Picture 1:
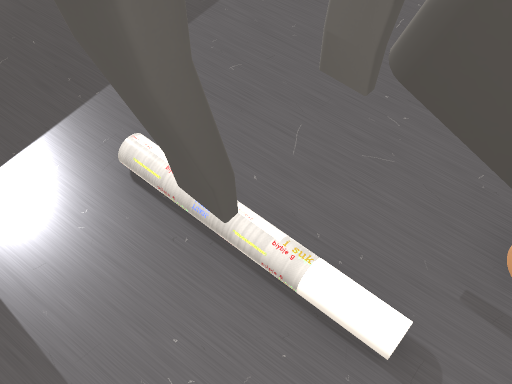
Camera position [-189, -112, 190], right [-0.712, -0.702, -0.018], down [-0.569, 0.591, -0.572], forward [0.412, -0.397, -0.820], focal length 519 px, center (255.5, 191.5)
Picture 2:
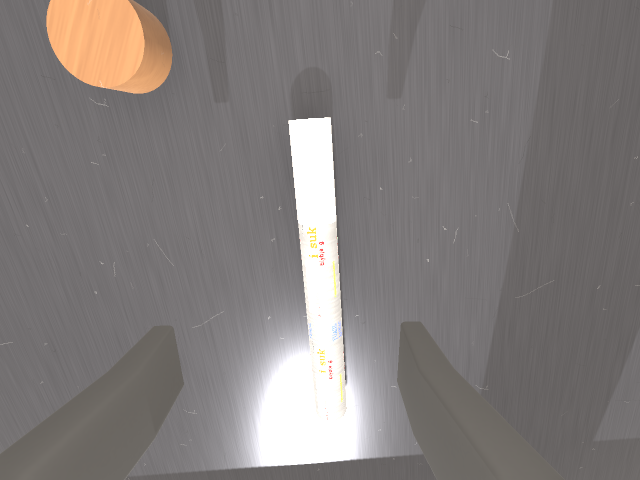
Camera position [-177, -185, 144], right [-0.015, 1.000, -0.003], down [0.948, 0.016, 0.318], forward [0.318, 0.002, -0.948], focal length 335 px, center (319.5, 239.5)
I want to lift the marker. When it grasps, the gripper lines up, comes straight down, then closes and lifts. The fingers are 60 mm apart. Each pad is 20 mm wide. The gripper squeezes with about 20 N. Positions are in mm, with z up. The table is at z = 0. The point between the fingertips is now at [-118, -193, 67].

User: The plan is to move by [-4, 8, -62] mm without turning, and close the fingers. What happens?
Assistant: It's held firmly, and lifts cleanly.

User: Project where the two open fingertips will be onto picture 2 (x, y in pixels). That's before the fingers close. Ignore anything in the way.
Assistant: [251, 260] and [386, 258]

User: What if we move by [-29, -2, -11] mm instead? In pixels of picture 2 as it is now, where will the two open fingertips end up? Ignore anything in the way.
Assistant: [175, 244] and [393, 240]

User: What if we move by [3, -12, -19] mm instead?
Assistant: [165, 326] and [347, 323]

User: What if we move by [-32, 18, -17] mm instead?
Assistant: [252, 228] and [458, 224]

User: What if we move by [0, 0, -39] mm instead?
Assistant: [219, 291] and [376, 288]

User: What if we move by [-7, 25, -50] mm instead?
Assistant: [287, 265] and [434, 262]

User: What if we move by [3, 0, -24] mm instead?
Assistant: [208, 319] and [382, 316]
